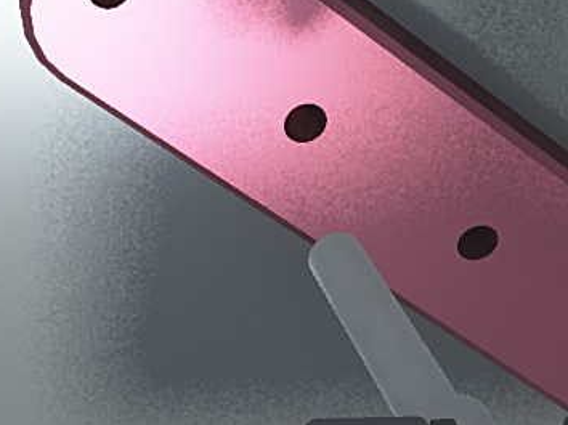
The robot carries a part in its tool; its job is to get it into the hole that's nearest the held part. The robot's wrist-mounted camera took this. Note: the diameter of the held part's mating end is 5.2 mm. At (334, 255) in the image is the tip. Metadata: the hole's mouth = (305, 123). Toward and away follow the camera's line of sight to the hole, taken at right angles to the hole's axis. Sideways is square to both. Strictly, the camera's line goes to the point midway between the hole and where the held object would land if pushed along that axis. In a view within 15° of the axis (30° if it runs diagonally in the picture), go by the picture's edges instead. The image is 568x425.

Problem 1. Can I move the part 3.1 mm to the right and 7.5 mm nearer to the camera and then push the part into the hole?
No. That move goes the wrong way. Swing the part's back end 4.2° to the left and 2.4° nearer to the camera, pivoting on its tip. Shift the part 3.1 mm to the right and 7.5 mm further from the camera. Then slide it straight in.

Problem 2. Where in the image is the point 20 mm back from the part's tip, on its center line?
(408, 377)

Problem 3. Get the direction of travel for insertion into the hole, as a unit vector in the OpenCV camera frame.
[-0.02, -0.59, 0.81]

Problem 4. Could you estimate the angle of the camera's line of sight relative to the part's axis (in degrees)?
37.1°

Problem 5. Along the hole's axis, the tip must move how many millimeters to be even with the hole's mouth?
39.9 mm

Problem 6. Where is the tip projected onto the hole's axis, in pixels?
(391, 297)

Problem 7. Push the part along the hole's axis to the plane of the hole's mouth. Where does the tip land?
(258, 86)

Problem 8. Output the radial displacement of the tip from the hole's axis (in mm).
8.1 mm
